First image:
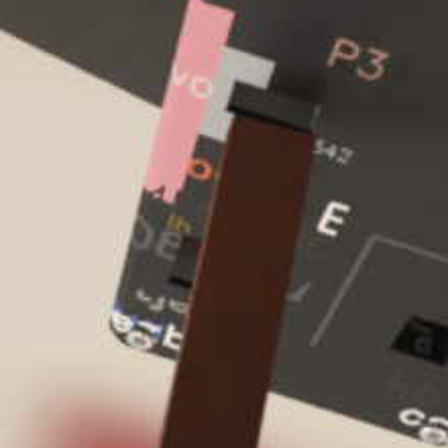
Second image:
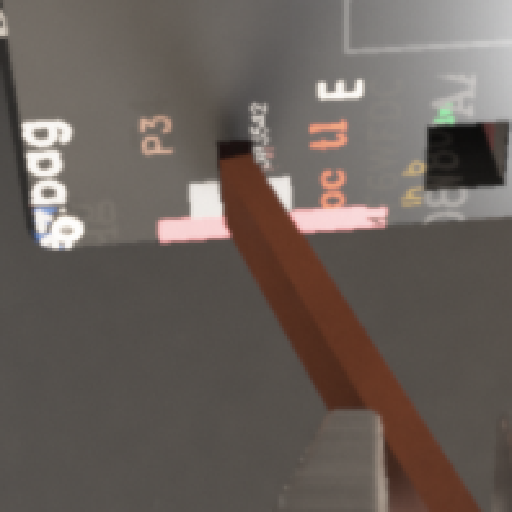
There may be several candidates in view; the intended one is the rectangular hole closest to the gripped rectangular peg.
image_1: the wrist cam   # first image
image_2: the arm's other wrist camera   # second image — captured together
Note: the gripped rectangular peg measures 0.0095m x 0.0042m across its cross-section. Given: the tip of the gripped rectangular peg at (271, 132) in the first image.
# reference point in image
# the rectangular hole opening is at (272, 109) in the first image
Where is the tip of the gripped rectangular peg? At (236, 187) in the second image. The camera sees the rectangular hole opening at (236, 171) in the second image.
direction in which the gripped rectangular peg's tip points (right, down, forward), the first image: [0.21, -0.93, 0.29]
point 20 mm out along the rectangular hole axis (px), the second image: (245, 280)
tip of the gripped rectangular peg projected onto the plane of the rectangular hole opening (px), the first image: (278, 109)
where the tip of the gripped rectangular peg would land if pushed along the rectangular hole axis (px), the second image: (234, 168)

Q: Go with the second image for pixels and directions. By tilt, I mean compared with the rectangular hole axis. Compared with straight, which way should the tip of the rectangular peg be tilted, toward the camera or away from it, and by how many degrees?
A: Toward the camera, 4°
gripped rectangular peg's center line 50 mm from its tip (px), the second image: (406, 471)

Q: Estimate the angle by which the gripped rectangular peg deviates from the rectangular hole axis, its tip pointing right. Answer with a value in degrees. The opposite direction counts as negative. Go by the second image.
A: -16

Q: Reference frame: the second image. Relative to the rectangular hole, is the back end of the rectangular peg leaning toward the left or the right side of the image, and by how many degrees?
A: Toward the right side, 16 degrees
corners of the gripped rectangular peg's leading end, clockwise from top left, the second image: (221, 161), (247, 155), (250, 212), (225, 218)
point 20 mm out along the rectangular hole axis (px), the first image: (236, 236)

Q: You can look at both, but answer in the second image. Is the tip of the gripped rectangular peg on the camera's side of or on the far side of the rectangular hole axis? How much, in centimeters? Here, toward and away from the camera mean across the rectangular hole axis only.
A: camera's side, 0.1 cm
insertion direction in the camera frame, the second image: [-0.10, -0.52, 0.85]
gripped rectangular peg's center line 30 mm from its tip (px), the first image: (219, 384)
